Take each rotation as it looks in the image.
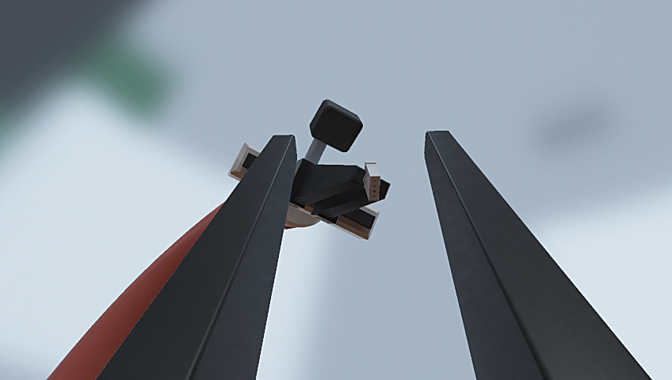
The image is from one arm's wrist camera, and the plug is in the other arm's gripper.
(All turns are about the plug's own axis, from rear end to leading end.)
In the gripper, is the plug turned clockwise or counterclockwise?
counterclockwise
